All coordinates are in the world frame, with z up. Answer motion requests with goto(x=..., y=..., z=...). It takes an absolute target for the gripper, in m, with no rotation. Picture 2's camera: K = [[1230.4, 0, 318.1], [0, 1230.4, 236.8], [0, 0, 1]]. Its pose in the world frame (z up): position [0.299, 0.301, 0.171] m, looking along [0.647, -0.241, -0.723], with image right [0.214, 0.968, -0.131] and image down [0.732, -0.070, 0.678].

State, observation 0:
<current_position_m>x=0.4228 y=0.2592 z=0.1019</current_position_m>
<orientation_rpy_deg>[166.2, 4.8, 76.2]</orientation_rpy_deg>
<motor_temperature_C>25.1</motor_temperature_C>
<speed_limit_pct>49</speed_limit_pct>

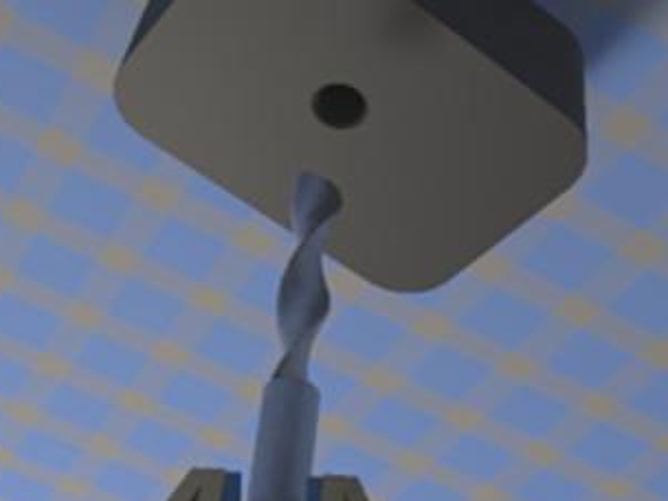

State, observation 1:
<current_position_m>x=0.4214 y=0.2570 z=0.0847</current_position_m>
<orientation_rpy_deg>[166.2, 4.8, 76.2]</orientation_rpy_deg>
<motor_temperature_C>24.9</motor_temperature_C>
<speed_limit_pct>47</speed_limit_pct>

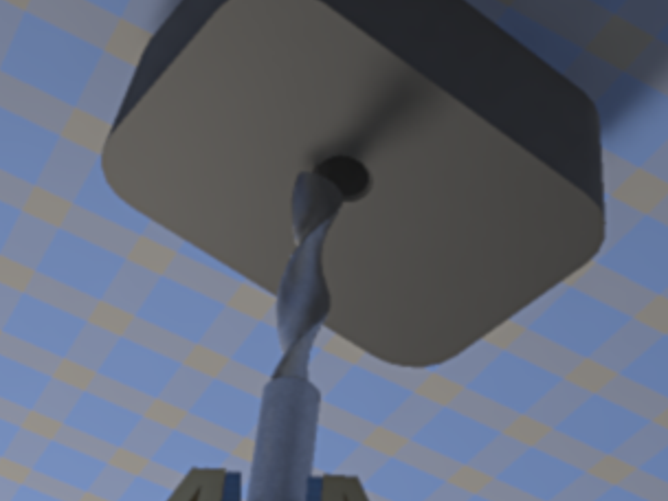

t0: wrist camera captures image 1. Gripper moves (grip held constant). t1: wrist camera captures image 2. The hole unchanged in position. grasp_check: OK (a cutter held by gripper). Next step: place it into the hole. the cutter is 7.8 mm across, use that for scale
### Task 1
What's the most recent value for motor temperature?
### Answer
24.9 C
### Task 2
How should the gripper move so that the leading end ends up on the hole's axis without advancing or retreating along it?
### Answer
goto(x=0.4221, y=0.2603, z=0.0847)
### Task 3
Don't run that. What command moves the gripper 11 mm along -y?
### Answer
goto(x=0.4214, y=0.2460, z=0.0847)
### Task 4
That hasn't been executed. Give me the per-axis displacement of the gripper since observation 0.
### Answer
x=-0.0014 y=-0.0022 z=-0.0172
